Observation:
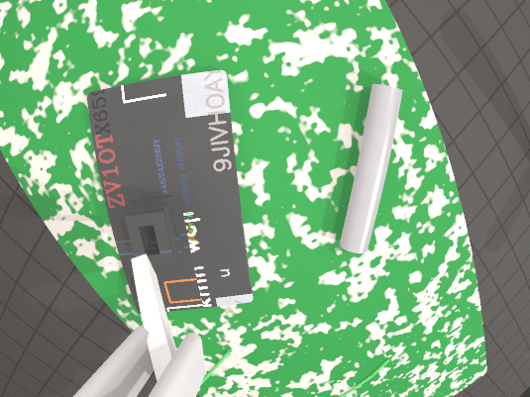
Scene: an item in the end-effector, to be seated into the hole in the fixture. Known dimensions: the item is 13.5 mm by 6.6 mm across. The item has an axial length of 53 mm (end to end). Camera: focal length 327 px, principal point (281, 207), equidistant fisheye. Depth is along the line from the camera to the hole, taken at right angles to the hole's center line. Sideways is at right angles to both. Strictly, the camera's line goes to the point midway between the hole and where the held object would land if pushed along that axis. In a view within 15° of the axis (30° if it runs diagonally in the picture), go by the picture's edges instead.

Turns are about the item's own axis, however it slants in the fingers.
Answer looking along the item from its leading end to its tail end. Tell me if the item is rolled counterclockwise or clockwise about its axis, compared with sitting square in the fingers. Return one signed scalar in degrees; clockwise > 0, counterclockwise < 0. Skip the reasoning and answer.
2
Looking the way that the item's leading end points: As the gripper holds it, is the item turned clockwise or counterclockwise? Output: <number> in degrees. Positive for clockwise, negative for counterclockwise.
-2
